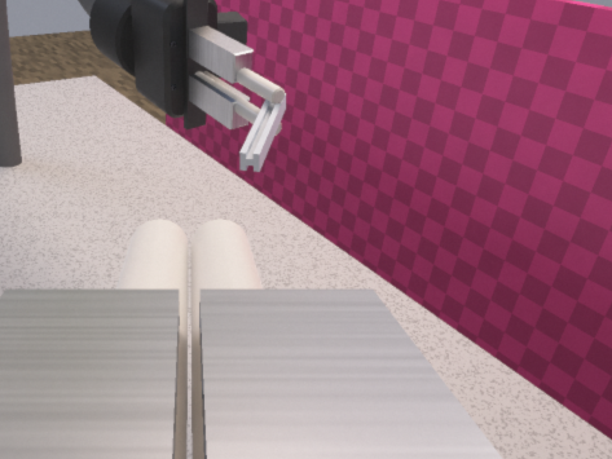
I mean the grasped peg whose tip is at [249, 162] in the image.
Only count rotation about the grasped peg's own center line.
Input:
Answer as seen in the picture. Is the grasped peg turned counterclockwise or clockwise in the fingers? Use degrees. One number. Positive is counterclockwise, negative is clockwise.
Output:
4

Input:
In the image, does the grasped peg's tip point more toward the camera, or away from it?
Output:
Toward
